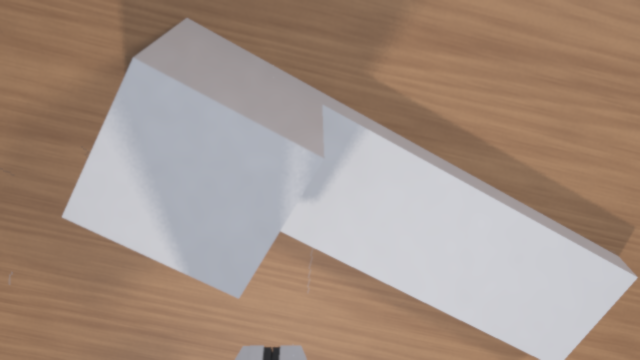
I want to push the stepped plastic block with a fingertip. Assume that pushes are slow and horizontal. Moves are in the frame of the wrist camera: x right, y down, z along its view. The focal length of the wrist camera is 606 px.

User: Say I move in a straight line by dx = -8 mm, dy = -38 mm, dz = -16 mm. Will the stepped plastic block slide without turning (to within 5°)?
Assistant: No

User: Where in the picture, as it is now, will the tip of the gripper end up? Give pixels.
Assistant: (227, 195)

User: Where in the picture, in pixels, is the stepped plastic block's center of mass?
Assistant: (312, 185)

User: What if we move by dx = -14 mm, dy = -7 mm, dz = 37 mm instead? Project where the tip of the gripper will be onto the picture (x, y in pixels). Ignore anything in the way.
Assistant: (235, 296)

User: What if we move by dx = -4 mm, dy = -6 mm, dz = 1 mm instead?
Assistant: (255, 334)

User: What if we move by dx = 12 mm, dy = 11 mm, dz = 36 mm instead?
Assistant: (325, 359)

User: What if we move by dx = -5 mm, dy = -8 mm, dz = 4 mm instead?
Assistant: (251, 322)
